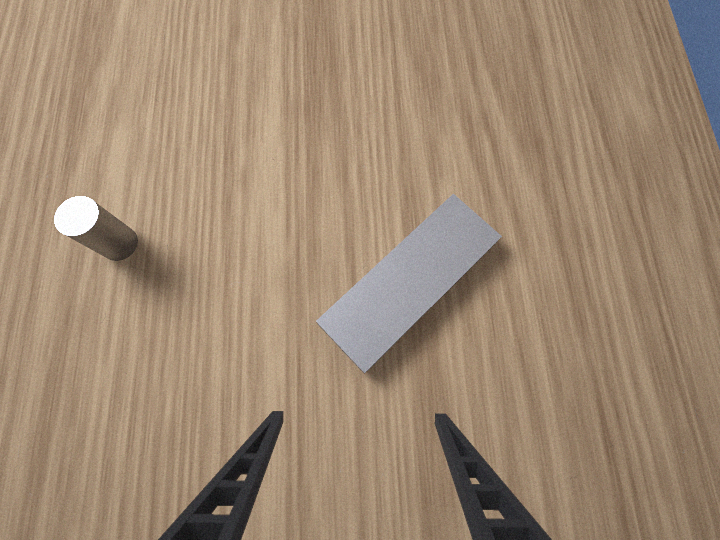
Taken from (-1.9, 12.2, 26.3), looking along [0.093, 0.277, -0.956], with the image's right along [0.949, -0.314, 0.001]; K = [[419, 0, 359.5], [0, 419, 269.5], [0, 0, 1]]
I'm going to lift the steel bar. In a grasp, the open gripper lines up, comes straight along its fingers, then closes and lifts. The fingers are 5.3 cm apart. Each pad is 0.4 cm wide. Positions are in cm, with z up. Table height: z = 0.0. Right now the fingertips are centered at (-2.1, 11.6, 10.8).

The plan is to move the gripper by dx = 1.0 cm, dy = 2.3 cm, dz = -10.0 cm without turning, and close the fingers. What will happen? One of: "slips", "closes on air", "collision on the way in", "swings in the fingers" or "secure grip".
slips

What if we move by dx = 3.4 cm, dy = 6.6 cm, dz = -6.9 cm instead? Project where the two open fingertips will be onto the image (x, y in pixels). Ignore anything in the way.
(333, 271) and (427, 272)

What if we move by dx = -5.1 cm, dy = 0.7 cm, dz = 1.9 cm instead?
(101, 451) and (277, 453)

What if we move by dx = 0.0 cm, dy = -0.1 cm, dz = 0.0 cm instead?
(284, 420) and (436, 422)

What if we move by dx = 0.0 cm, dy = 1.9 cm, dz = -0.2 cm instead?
(270, 365) and (415, 367)
